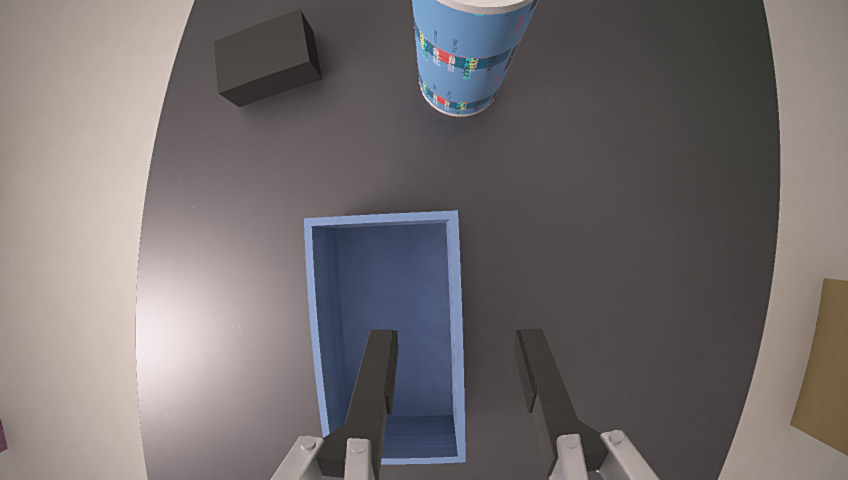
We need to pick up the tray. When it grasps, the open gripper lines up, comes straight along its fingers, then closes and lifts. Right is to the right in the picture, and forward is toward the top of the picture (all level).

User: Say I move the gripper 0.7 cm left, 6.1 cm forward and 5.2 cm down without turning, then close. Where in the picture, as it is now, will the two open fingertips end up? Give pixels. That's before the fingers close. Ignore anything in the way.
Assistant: [393, 198] and [483, 198]

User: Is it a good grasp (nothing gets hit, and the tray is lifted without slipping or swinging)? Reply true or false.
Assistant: false
